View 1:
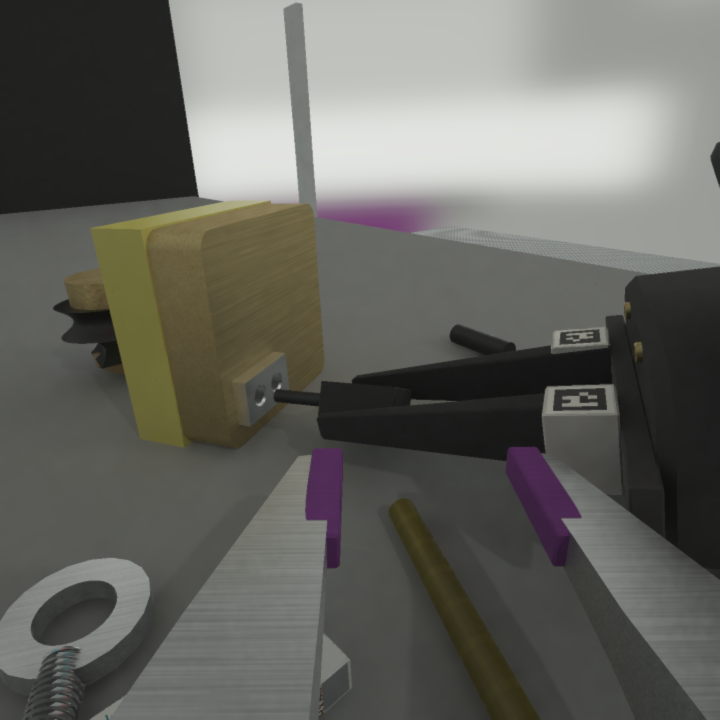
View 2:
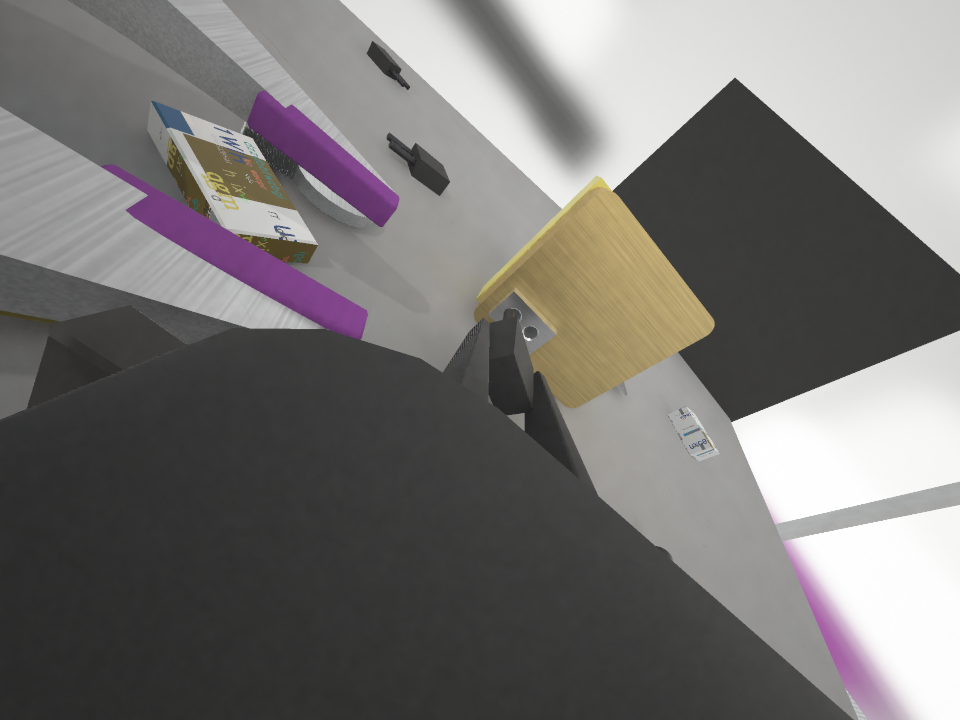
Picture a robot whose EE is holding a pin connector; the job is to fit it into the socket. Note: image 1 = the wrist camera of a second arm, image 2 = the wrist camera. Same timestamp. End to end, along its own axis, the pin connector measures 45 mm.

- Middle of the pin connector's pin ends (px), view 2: [512, 324]
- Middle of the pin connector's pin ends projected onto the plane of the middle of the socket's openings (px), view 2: [515, 315]
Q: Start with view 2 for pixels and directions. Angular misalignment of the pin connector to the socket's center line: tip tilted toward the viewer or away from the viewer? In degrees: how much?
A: Toward, 1 degree
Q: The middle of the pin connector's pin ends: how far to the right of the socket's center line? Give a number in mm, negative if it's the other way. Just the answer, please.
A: -4.1
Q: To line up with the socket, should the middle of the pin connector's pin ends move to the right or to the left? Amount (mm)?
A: Right, 4.1 mm
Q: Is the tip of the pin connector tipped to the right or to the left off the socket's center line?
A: Left
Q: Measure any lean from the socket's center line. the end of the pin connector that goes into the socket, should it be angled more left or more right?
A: right
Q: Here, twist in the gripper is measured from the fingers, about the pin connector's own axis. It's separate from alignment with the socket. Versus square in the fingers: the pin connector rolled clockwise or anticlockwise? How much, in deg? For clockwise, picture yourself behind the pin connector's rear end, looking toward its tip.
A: Clockwise, 28 degrees
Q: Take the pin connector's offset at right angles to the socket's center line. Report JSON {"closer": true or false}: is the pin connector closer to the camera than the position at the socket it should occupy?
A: {"closer": true}
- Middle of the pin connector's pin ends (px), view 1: [284, 396]
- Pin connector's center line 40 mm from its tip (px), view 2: [506, 378]
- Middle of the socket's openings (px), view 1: [268, 388]
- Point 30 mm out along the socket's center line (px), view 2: [515, 357]
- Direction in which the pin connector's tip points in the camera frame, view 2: [0.14, -0.56, 0.82]
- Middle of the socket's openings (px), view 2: [522, 324]
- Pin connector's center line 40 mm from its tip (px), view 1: [388, 406]
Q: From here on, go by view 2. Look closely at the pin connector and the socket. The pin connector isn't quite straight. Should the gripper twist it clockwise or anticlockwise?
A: anticlockwise
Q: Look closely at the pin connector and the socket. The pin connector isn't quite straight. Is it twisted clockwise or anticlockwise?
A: clockwise
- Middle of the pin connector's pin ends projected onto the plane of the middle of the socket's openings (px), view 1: [261, 392]
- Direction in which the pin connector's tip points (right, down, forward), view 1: [-0.95, -0.07, 0.31]
